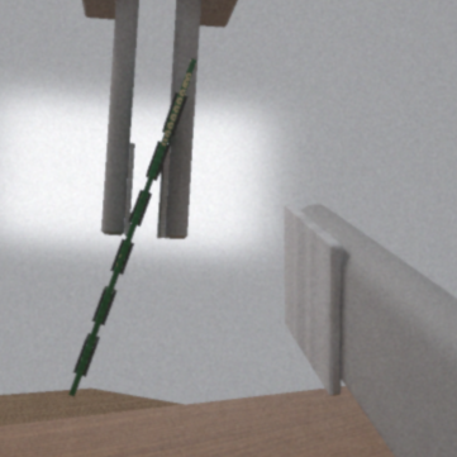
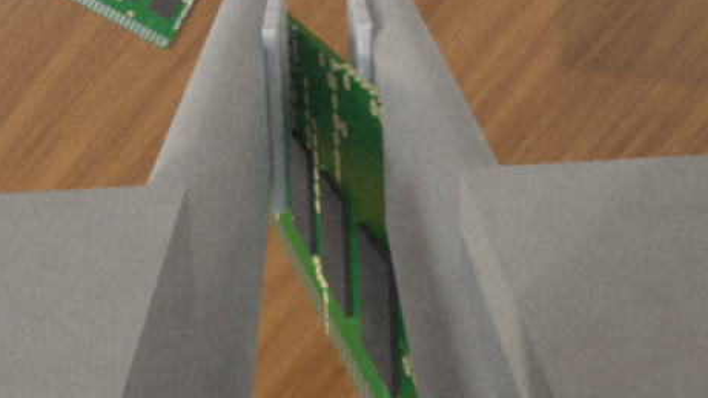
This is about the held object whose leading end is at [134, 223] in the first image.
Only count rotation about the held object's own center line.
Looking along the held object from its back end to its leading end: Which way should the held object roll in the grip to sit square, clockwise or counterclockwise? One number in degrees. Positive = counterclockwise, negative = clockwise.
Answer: -16
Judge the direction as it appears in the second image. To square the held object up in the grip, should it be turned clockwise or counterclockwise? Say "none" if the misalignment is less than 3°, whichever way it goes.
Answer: Clockwise
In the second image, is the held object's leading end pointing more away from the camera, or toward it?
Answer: Away
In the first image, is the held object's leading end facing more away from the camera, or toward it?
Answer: Toward
